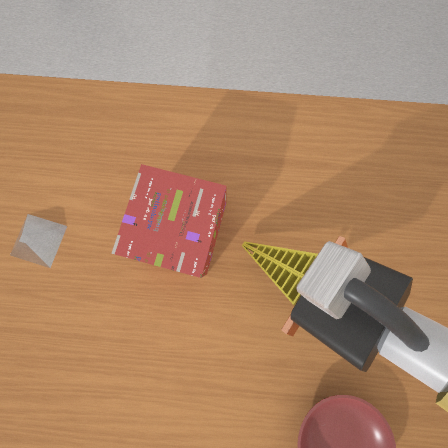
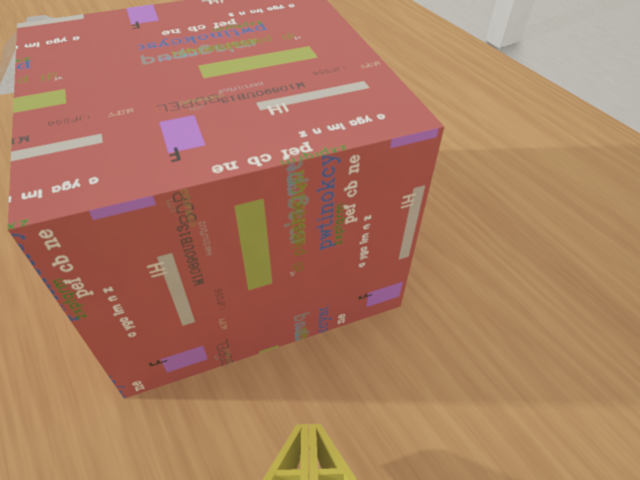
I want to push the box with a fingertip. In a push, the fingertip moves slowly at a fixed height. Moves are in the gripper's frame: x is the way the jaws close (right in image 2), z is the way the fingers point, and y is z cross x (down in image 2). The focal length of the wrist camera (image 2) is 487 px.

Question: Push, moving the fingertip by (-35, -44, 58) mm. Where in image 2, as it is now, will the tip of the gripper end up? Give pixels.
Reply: (208, 229)

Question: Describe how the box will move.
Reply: It slides, and turns clockwise by about 15° (seen from above).
